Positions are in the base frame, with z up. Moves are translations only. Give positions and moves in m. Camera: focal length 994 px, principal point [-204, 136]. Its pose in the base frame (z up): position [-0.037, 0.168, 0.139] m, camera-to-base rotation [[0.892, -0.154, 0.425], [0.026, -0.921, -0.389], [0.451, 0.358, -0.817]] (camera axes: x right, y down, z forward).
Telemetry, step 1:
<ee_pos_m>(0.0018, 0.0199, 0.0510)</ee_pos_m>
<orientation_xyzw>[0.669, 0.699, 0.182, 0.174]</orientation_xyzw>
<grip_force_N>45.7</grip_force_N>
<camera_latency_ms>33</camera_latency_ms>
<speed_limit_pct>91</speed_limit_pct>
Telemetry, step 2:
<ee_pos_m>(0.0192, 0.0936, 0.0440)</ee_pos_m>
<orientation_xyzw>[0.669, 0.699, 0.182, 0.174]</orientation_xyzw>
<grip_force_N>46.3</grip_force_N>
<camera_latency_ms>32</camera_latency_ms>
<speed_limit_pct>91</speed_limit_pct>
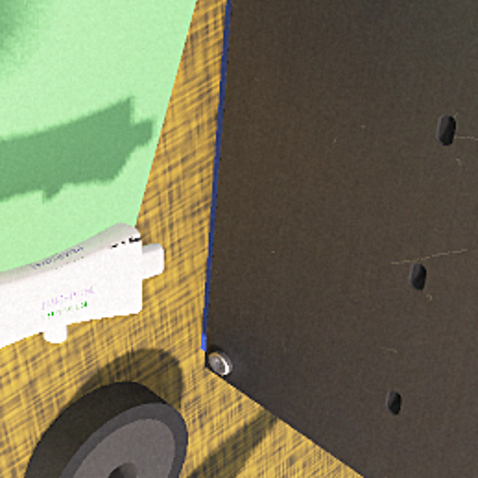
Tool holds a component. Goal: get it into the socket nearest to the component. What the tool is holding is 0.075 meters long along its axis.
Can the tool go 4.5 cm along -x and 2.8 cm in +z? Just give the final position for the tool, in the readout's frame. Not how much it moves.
(-0.0258, 0.0936, 0.0720)
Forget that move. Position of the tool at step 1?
(0.0018, 0.0199, 0.0510)
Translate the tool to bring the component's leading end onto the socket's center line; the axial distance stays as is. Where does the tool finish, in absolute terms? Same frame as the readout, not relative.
(0.0190, 0.0947, 0.0466)
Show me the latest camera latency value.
32 ms
